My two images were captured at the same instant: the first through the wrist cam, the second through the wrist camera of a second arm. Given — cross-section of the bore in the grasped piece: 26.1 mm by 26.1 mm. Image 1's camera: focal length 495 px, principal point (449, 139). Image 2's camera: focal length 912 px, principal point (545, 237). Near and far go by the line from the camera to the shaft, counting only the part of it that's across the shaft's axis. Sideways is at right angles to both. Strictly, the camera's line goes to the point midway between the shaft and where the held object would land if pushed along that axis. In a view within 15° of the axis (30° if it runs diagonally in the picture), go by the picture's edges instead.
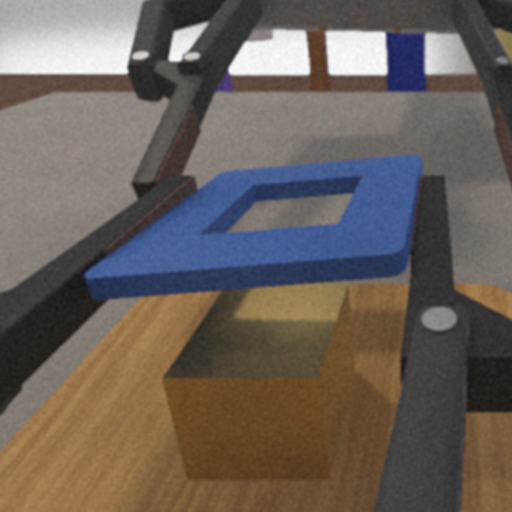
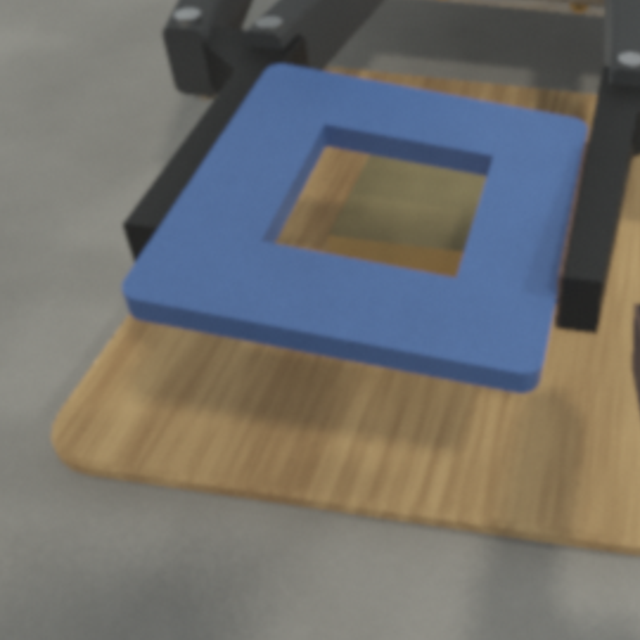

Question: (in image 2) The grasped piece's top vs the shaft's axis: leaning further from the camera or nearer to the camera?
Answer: Nearer
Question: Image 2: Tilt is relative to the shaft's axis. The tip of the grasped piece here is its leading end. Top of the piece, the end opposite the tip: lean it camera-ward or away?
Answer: Away
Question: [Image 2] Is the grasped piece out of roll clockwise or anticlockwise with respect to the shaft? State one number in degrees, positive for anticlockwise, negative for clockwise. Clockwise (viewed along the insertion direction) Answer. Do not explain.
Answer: 0
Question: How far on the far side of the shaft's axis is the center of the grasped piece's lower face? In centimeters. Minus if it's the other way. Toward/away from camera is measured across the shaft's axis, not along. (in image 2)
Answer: -1.8
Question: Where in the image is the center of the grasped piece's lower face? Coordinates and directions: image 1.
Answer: (293, 220)
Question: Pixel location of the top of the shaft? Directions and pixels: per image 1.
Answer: (267, 324)
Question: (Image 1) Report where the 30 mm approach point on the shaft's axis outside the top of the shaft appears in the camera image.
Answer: (244, 174)
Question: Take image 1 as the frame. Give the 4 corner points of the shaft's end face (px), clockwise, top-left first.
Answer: (227, 282), (348, 282), (318, 378), (161, 378)
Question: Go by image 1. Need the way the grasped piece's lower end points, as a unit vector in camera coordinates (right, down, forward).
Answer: [0.09, 0.96, 0.27]
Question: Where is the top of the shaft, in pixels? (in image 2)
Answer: (423, 198)
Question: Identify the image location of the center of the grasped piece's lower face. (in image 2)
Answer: (385, 217)
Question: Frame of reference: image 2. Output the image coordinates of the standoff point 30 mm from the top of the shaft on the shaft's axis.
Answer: (414, 35)
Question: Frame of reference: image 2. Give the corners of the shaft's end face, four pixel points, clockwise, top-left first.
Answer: (372, 149), (508, 165), (481, 254), (327, 235)
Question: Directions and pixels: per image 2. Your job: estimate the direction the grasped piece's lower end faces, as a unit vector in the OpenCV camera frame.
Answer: [-0.12, 0.71, 0.69]
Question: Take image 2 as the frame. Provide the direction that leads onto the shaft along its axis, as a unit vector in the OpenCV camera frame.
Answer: [-0.04, 0.78, 0.63]
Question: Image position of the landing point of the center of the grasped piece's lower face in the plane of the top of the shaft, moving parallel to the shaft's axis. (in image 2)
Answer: (390, 273)
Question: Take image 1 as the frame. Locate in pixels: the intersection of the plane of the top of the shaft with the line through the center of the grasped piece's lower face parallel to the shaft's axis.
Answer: (299, 263)
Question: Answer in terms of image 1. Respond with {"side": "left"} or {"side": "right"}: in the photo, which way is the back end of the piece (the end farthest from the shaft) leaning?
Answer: {"side": "left"}
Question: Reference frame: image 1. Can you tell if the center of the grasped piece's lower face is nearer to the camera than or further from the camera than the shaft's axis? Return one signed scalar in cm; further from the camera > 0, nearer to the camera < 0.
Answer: 1.8
